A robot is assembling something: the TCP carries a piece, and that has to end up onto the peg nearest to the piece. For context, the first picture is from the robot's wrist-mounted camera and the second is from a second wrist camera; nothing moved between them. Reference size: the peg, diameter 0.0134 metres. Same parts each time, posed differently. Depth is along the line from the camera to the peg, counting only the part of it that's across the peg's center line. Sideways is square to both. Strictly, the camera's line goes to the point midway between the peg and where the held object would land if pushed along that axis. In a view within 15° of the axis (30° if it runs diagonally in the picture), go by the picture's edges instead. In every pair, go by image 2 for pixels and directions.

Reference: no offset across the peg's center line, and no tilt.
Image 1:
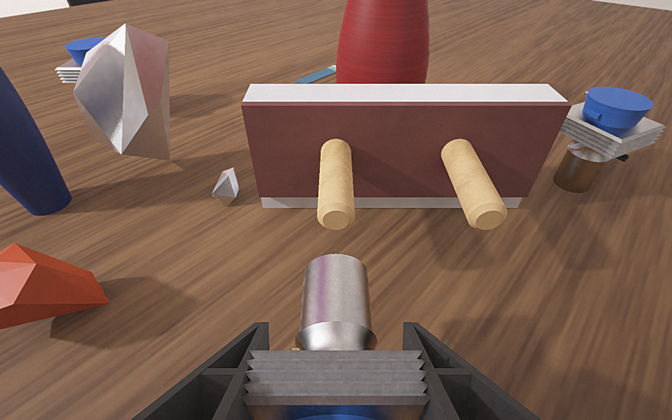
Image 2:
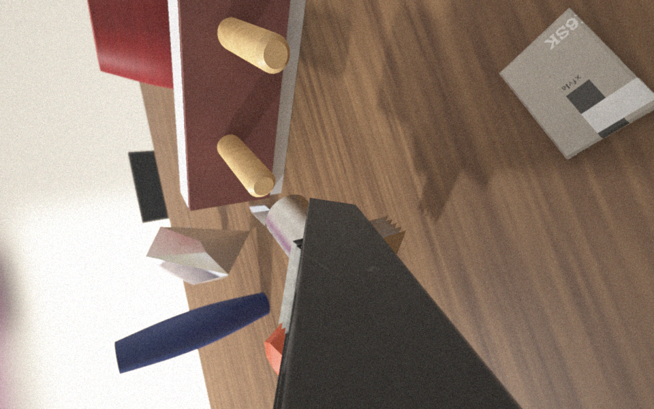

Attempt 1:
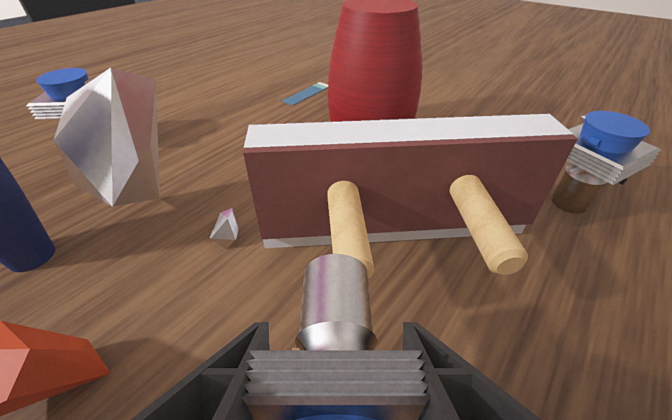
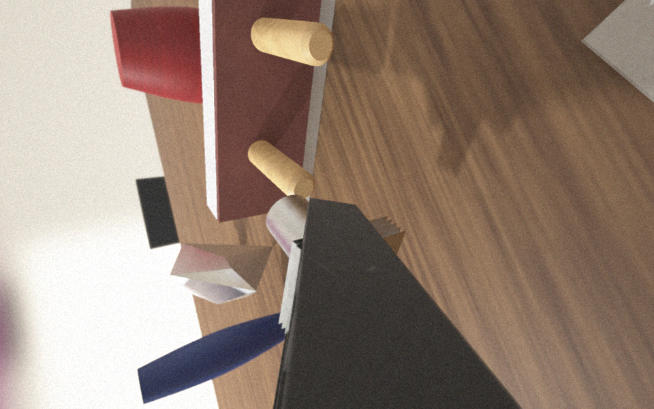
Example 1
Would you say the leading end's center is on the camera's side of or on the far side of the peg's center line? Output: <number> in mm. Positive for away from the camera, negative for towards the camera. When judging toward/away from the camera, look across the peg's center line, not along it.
-2
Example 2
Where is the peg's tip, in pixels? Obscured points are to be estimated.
(303,188)
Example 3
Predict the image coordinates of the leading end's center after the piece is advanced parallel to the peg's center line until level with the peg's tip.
(280,207)
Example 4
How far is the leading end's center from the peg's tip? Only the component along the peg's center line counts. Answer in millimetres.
6 mm

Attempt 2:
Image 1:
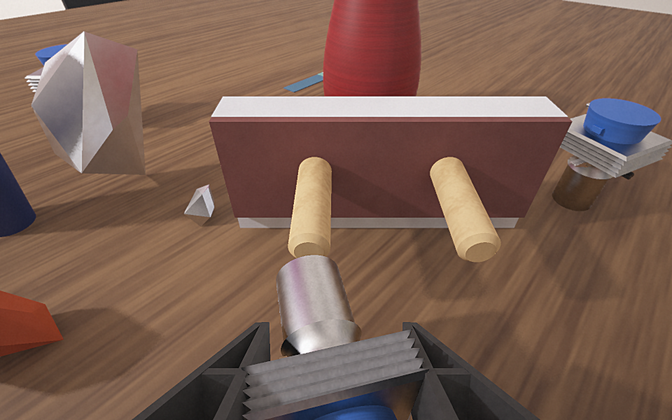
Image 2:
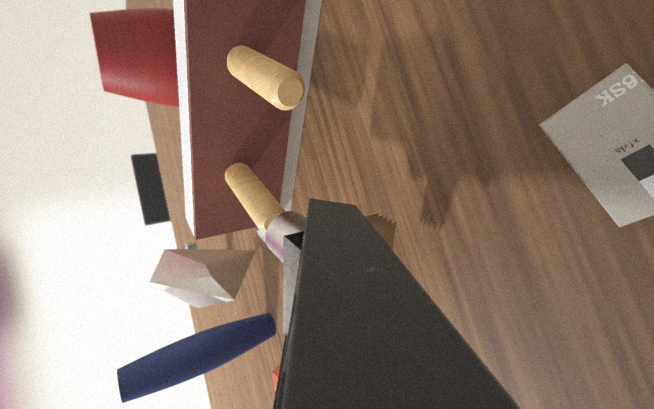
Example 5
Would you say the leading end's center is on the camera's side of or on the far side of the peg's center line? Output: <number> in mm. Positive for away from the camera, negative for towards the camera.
1
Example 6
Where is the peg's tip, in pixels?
(274,222)
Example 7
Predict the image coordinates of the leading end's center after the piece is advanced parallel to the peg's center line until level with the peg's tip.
(278,221)
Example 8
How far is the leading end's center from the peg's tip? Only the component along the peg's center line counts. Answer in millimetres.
8 mm
